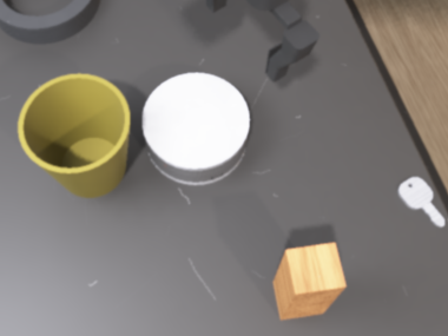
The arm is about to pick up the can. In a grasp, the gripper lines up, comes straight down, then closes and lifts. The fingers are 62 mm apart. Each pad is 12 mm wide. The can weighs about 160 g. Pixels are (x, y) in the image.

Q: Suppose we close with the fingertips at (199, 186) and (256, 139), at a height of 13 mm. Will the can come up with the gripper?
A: No.
